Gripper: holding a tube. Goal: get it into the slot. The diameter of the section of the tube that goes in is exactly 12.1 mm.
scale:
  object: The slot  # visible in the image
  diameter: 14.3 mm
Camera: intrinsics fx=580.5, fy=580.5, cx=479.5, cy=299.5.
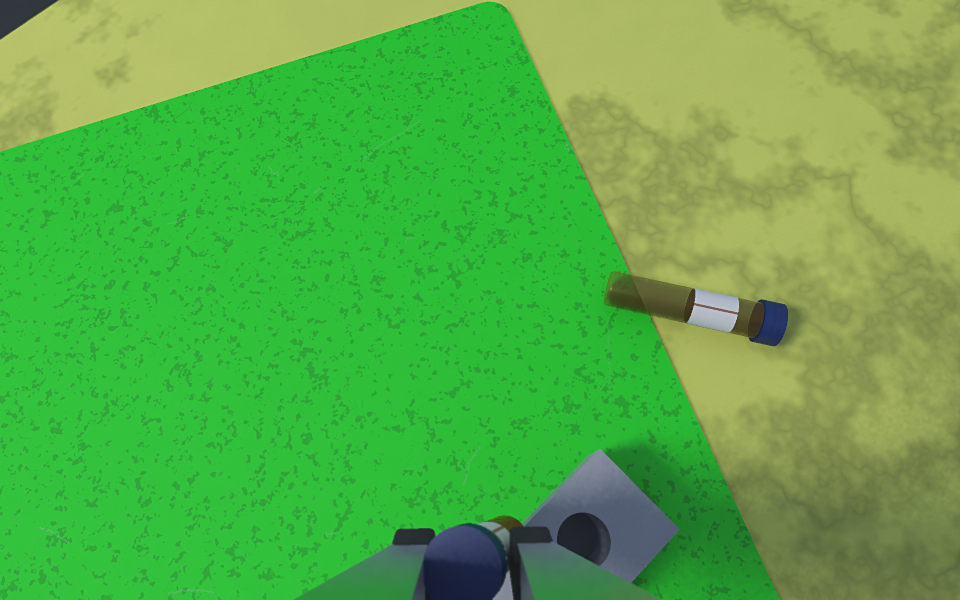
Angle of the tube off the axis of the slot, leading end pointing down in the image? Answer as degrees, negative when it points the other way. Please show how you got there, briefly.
Leading end at [505, 538]
50 mm back along its center line: [468, 564]
If it were straight, that would be at [502, 557]
The difference has a component of 7.5 px down in the image
At about 5.81 px/mm, that's 7.5 / 5.81 = 1.3 mm
Its tail end leans asin(1.3 / 50) = 1° that way, so its leading end points up in the image
=> -1
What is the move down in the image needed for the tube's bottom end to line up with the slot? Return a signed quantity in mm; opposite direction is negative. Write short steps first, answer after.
Leading end at [505, 538], slot at [583, 540]
Gap along the axis ≈ 0.9 mm
Pushed straight in, it lands at [505, 538]
Its miss has a component of 1.8 px up in the image
Scale that way ≈ 4.01 px/mm
Offset = 1.8 / 4.01 = 0.4 mm
=> 0.4
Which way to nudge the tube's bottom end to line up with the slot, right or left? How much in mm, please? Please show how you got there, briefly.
Leading end at [505, 538], slot at [583, 540]
Gap along the axis ≈ 0.9 mm
Pushed straight in, it lands at [505, 538]
Its miss has a component of 78.2 px left
Scale that way ≈ 3.73 px/mm
Offset = 78.2 / 3.73 = 21.0 mm
=> 21.0 mm right
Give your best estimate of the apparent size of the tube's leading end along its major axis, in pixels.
44
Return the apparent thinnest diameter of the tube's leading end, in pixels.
40
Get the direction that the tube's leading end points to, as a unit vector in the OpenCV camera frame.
[0.18, 0.29, 0.94]
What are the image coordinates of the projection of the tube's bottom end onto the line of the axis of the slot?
[584, 540]
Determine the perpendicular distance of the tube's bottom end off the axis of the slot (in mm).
21.0
